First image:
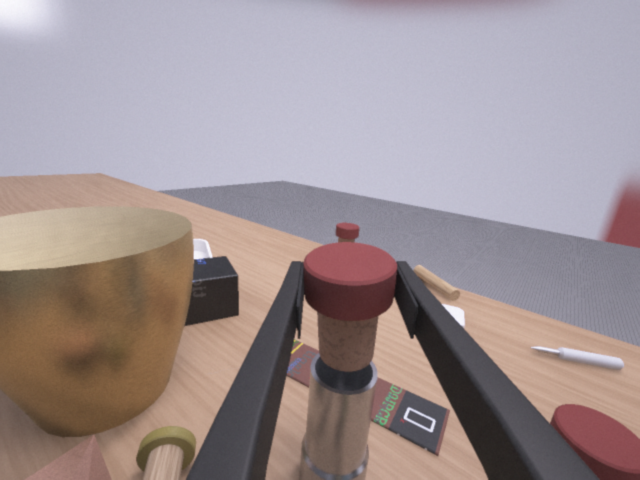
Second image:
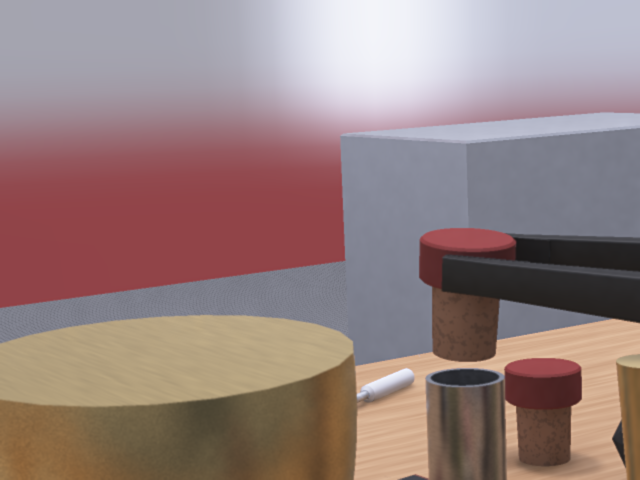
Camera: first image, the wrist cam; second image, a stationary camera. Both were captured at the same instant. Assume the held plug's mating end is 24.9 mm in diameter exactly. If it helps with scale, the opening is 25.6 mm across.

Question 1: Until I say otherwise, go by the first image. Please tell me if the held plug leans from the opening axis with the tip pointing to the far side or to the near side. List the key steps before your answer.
If it were straight, the held plug would be seen about 53° from end-on
It's seen about 48° from end-on
Its back end leans 53 - 48 = 5° to the near side, so its tip points to the far side
So: Far side

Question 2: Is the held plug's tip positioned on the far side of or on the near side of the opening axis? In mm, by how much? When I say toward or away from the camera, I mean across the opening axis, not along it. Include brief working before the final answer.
The first image: tip at [346, 350], opening at [343, 368]
The second image: tip at [464, 352], opening at [464, 377]
Let g be the gap along the axis, d the offset away from the first image's camera, and s the offset to the right in the first image
s ≈ 0.0 mm
In the first image it looks 7.3 mm out along the axis: 0.77 g + 0.64 d = 7.3
In the second image it looks 0.0 mm across the axis (right is positive): -0.92 d + 0.4 s = 0.0
Solving: g = 9.5 mm, d = 0.0 mm
So: 0.0 mm

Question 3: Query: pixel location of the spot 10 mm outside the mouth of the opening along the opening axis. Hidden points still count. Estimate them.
[346, 349]

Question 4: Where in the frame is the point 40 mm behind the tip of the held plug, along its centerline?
[349, 267]

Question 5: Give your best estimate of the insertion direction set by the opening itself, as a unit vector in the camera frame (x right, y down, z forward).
[-0.07, 0.95, 0.31]

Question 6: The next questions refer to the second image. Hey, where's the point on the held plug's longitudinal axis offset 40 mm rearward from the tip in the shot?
[467, 247]

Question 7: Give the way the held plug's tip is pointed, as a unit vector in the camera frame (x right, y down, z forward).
[-0.01, 0.97, 0.23]

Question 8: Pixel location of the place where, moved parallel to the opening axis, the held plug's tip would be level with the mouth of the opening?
[464, 377]

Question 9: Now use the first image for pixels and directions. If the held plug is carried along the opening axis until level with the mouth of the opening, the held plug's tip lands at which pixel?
[344, 368]

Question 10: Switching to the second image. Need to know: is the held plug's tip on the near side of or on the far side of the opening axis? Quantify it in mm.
0.0 mm
